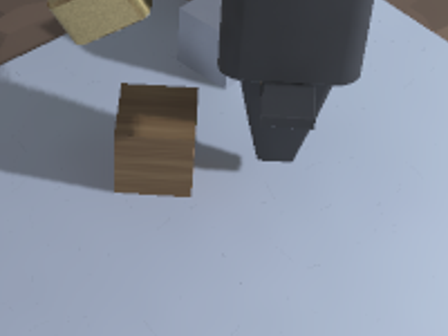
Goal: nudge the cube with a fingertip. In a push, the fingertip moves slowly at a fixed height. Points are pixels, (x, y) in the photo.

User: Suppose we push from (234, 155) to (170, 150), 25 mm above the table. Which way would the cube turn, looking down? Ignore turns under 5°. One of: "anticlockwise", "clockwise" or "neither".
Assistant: clockwise
